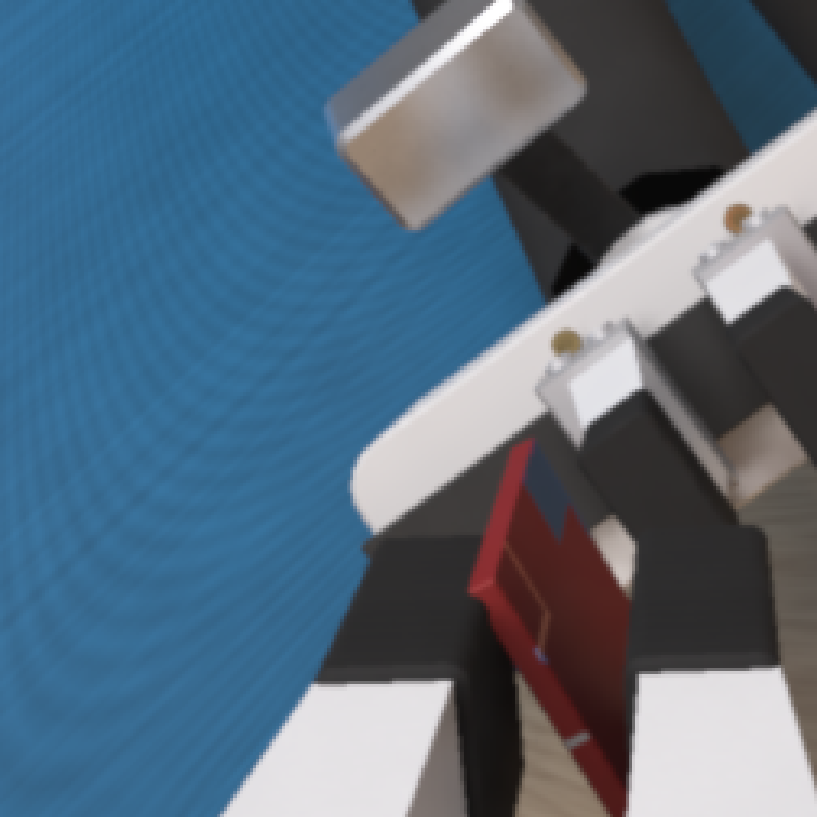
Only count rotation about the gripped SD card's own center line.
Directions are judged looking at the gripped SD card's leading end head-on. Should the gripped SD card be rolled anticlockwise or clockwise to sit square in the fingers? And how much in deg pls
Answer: 26° anticlockwise
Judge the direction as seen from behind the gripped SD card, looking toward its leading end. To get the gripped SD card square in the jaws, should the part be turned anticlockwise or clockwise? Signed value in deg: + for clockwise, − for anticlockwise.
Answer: +26
